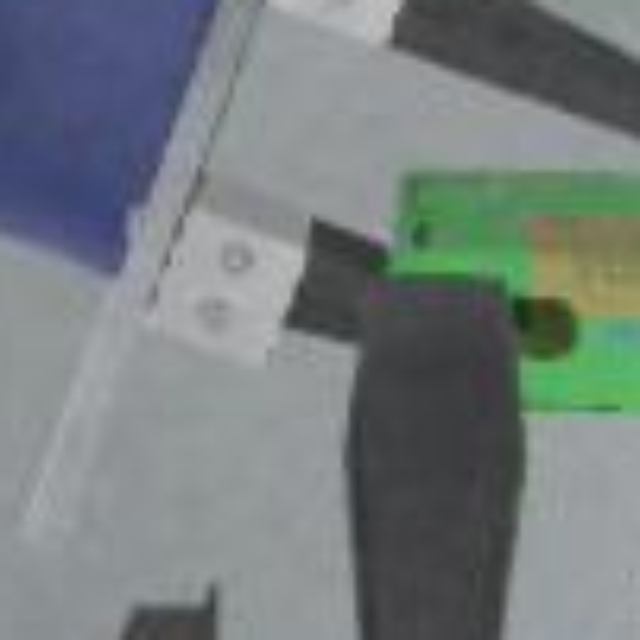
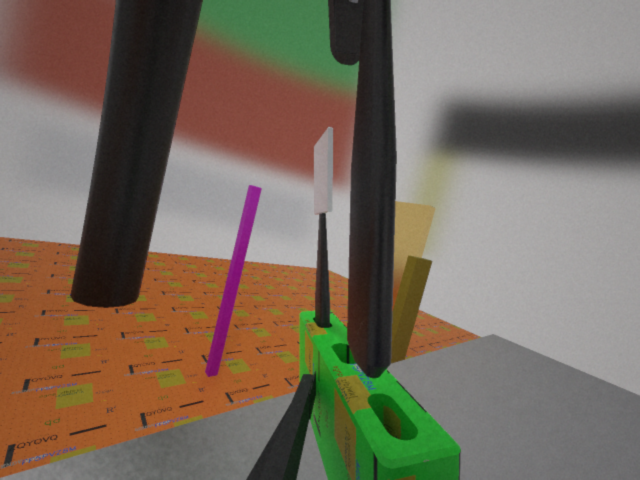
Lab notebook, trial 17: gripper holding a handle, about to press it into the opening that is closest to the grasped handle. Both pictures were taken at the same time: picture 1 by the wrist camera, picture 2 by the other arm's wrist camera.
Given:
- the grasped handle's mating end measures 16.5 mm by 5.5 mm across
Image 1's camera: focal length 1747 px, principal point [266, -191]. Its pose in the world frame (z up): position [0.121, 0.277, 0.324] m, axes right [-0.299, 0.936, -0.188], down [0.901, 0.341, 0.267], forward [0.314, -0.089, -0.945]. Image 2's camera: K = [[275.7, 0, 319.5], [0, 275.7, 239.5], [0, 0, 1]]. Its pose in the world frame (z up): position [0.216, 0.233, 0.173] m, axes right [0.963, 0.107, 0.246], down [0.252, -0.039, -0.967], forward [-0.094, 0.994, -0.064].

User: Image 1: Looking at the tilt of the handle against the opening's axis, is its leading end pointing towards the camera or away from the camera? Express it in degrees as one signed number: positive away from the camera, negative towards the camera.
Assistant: -1

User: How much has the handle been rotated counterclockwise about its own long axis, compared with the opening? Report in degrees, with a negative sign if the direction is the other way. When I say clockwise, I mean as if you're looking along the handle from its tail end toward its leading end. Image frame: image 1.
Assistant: 0

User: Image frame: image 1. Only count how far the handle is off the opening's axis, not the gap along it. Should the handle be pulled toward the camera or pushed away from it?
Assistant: pushed

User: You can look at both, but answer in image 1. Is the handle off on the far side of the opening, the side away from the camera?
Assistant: No

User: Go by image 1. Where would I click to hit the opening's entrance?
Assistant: [503, 326]

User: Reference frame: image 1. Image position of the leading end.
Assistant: [438, 286]

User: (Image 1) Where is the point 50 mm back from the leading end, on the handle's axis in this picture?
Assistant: [434, 472]

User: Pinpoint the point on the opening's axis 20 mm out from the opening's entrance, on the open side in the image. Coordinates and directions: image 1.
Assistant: [508, 384]

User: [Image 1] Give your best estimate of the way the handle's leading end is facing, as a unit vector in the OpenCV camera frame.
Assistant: [0.11, -0.06, 0.99]

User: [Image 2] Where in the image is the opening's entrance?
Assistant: [390, 413]

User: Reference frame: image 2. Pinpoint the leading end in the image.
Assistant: [366, 367]

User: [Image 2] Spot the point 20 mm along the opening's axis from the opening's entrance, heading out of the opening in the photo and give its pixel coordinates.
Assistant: [391, 341]

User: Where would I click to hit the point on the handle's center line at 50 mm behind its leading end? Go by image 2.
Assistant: [372, 148]

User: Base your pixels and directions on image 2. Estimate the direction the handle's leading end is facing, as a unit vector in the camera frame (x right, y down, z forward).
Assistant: [-0.02, 1.00, 0.03]

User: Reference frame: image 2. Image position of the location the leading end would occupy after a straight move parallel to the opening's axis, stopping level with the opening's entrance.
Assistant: [365, 443]

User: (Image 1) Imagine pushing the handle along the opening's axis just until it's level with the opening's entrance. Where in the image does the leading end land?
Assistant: [440, 242]
